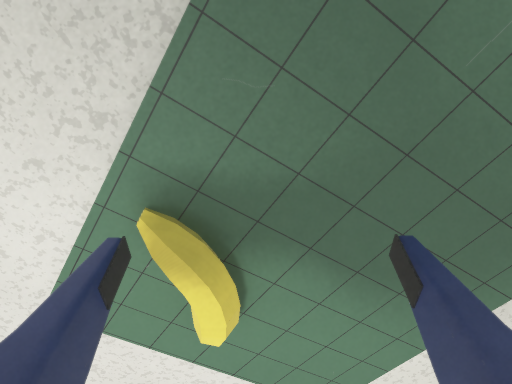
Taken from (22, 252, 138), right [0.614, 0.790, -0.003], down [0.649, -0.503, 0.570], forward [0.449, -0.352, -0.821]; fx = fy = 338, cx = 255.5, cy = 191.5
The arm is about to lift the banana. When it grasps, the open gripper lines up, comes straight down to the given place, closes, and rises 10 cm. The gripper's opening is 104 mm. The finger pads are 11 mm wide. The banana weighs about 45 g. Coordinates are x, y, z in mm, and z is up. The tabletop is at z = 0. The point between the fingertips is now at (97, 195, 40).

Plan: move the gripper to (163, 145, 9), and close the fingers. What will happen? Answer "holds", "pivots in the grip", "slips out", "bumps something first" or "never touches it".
holds

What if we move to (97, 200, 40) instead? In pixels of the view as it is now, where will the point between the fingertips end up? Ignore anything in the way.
(268, 240)

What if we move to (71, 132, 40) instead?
(105, 276)

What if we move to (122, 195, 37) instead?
(294, 274)

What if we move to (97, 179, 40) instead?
(227, 263)
